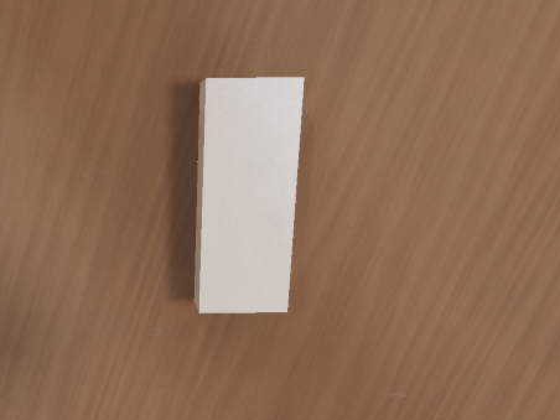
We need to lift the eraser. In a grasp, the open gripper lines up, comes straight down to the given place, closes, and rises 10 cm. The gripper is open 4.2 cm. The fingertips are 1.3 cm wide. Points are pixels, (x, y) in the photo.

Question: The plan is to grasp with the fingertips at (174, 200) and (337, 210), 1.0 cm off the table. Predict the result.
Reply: It's held firmly, and lifts cleanly.
